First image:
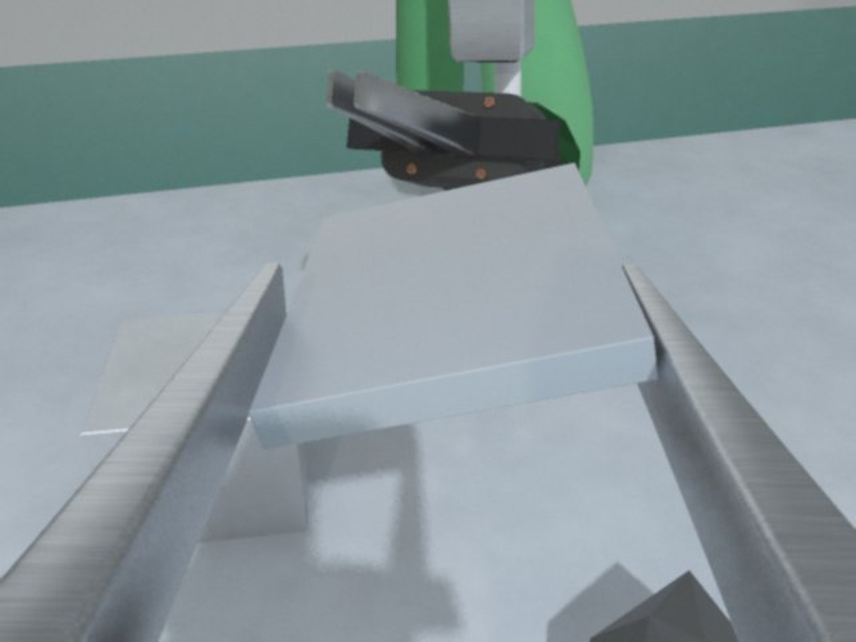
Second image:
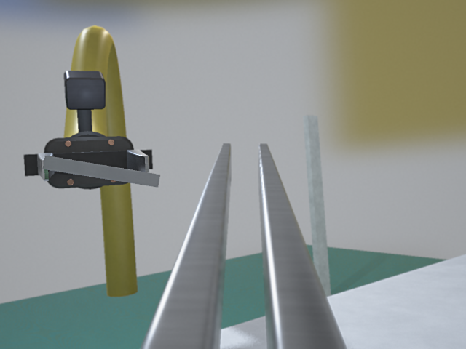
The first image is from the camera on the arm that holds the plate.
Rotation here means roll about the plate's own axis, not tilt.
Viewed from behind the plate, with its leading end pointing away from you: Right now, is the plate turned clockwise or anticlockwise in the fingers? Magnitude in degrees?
13° anticlockwise
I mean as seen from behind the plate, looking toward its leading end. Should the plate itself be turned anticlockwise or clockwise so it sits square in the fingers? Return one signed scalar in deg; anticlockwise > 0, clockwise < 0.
-13
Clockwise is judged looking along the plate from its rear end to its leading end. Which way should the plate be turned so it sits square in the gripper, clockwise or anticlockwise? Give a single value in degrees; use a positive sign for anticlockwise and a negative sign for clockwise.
-13
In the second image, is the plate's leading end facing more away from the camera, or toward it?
Toward
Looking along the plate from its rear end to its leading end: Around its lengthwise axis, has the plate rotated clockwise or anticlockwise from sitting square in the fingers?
Anticlockwise
